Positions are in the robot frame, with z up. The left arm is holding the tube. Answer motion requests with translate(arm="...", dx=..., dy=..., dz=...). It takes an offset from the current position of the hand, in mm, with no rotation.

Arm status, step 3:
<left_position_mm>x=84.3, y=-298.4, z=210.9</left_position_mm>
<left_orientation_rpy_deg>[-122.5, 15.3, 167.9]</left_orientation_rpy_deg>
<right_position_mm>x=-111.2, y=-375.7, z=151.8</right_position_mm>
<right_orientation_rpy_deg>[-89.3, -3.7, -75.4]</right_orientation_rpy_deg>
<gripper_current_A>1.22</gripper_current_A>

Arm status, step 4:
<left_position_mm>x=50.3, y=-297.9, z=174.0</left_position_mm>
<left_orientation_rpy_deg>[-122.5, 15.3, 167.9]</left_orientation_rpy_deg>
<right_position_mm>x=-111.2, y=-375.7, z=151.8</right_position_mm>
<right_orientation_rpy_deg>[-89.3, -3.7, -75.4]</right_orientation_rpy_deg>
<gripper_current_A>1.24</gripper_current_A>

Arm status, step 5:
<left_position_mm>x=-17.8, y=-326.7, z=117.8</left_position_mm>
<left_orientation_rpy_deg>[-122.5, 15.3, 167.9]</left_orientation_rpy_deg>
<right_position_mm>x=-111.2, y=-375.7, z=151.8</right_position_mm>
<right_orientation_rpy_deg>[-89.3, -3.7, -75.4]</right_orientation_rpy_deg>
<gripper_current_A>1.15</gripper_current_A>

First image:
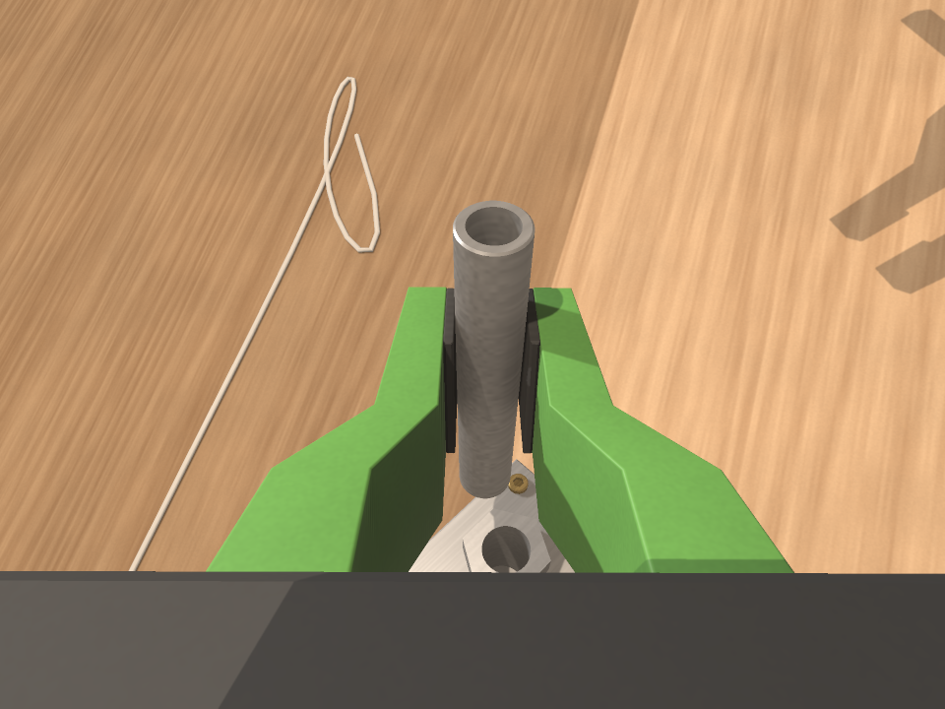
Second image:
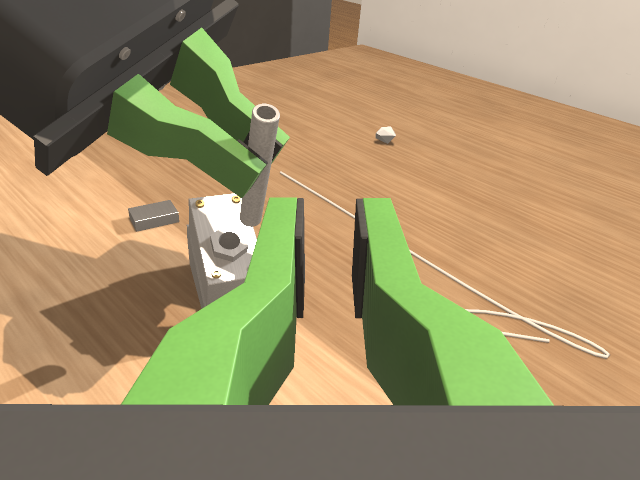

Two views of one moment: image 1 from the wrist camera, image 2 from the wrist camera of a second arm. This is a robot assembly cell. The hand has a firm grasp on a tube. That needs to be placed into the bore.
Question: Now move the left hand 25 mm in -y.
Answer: translate(arm="left", dx=0.0, dy=-25.0, dz=0.0)
